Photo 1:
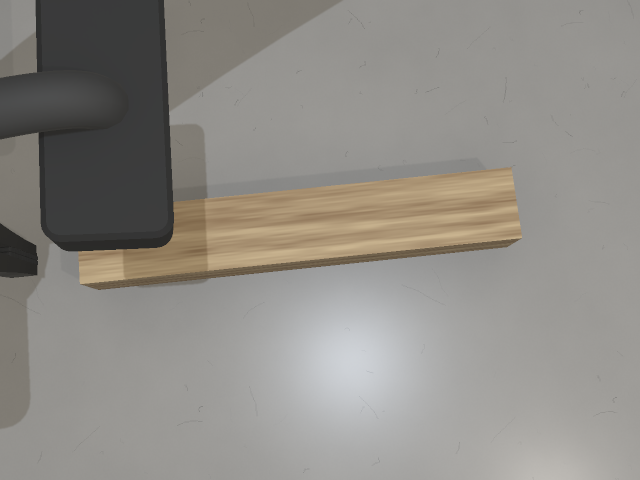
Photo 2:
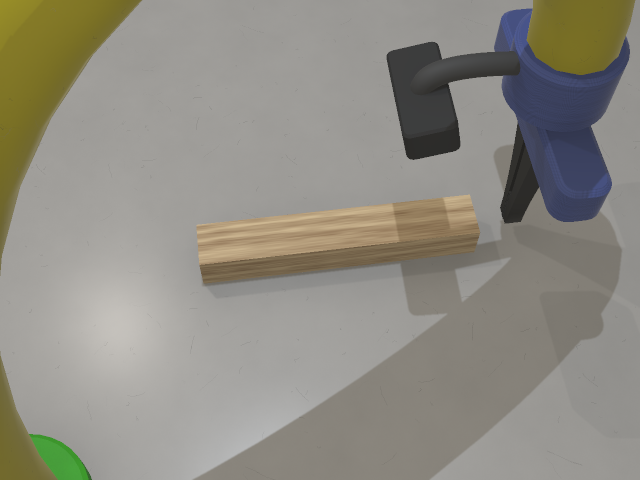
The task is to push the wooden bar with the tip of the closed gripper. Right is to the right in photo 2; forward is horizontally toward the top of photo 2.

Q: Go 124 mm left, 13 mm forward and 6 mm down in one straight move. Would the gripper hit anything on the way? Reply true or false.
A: true
